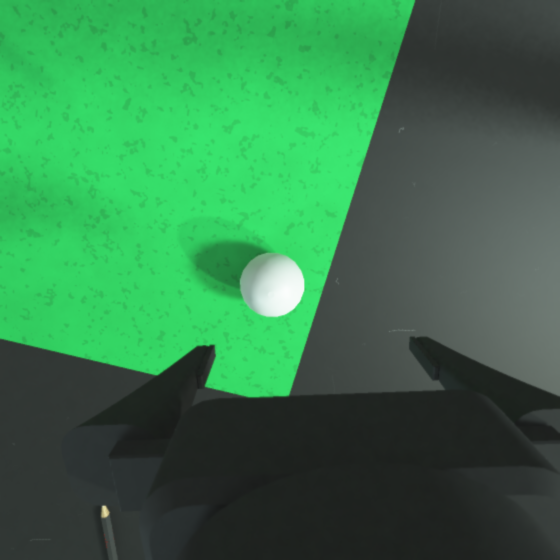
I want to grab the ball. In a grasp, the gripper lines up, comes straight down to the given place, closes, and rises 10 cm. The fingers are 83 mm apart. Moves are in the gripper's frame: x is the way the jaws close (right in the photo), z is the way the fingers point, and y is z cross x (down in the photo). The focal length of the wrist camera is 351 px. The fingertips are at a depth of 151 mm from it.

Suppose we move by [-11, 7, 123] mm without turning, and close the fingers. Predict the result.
It's held firmly, and lifts cleanly.
